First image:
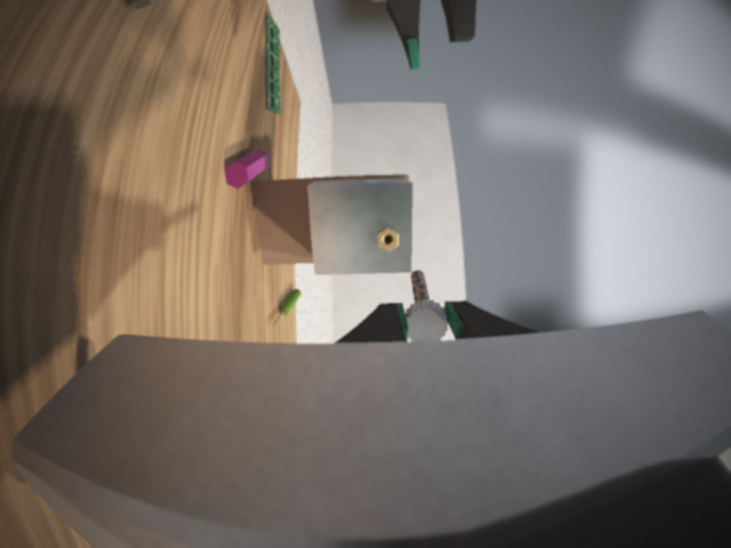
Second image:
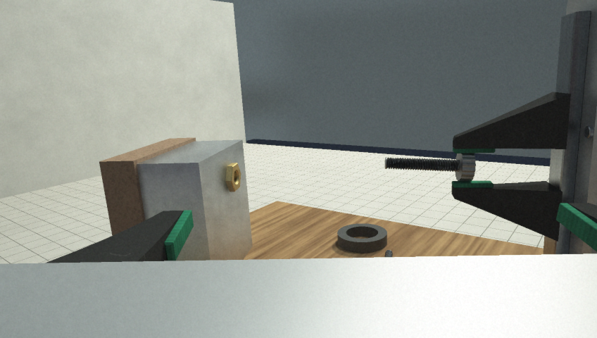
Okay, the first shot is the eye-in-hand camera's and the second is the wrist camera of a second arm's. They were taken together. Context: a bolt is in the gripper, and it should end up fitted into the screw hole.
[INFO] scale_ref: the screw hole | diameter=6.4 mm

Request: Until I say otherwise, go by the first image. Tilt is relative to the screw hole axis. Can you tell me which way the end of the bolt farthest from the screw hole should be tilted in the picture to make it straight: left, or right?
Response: Right
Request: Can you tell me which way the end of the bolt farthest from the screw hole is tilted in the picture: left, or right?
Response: Left
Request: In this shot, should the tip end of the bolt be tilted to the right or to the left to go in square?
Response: It should be tilted to the left.
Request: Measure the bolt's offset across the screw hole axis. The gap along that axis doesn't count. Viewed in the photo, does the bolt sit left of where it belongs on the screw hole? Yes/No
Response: No
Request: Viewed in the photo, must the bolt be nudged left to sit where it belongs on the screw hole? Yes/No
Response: Yes
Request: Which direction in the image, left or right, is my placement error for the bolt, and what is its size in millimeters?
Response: Right, 8.6 mm
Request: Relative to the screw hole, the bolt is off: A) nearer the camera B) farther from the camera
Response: A
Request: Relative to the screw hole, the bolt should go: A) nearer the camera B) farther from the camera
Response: B
